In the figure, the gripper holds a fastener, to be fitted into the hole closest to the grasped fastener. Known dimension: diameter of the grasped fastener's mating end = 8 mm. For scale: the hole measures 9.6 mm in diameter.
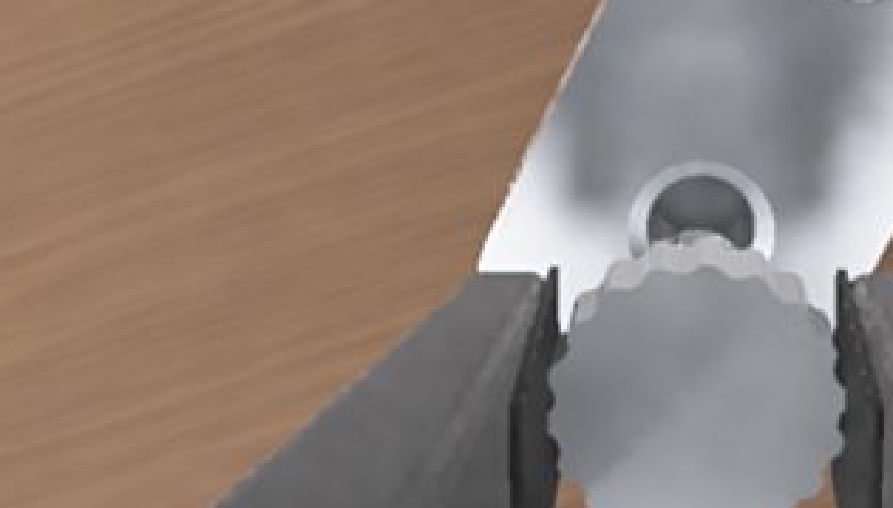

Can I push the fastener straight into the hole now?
Yes. It's lined up and straight, so guide it straight in.
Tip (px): [697, 276]
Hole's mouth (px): [701, 232]
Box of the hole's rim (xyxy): [645, 178, 756, 285]
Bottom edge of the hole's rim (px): [701, 286]
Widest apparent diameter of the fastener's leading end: 97 px
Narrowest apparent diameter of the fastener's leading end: 92 px
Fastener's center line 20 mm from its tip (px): [696, 354]
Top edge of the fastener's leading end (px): [697, 229]
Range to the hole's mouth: 16.4 cm
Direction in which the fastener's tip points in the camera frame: [-0.02, -0.24, 0.97]

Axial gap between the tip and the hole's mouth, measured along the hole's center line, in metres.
Unclear from nearly end-on: roughly 0.0090 to 0.0260 m. A side view would help.
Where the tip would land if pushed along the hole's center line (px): [697, 232]
